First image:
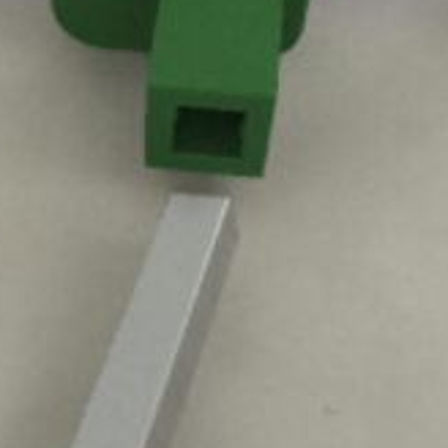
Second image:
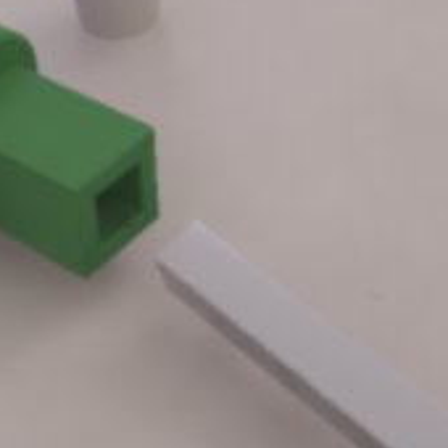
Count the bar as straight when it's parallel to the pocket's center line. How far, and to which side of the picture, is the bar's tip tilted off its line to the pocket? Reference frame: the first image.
11° to the right
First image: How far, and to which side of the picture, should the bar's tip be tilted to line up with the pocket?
11° to the left
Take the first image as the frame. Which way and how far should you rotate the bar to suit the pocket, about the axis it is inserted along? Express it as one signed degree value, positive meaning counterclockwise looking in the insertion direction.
-15°
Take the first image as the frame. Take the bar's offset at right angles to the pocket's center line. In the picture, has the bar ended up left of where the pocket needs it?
No
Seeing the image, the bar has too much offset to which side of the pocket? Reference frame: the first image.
The right
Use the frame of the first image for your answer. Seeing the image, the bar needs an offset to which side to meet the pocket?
The left
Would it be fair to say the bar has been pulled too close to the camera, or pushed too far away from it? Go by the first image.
pushed
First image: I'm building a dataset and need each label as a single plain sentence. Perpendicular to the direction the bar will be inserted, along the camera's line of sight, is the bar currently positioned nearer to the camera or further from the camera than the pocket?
It is positioned further from the camera.
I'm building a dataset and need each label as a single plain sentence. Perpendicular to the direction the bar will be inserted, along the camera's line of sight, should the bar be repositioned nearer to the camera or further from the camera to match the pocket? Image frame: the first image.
It should be repositioned nearer to the camera.
